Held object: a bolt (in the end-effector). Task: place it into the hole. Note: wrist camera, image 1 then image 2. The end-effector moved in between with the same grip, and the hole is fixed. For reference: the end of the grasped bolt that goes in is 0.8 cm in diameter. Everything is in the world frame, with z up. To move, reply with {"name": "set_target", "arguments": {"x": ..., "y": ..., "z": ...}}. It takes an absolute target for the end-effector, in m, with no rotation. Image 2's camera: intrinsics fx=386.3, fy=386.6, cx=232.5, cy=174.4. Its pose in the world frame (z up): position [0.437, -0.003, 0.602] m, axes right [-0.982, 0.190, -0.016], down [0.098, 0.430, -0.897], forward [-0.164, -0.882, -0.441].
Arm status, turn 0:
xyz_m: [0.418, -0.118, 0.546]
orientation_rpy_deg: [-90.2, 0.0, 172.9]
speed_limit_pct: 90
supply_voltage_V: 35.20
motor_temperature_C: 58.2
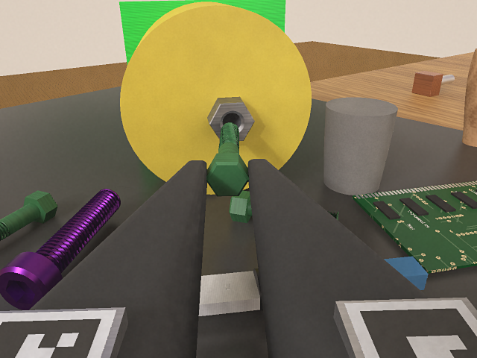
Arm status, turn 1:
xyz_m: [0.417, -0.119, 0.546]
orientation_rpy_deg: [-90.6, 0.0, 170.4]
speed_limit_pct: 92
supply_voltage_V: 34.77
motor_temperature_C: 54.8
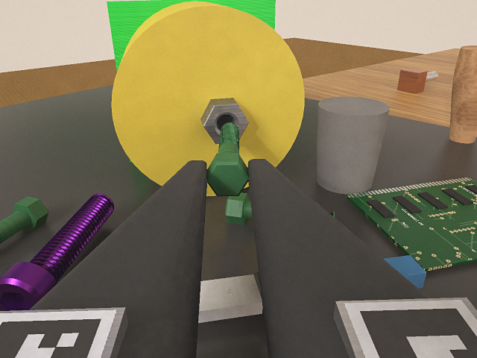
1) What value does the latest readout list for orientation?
[-90.6, 0.0, 170.4]
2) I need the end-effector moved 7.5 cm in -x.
{"name": "set_target", "arguments": {"x": 0.342, "y": -0.119, "z": 0.546}}
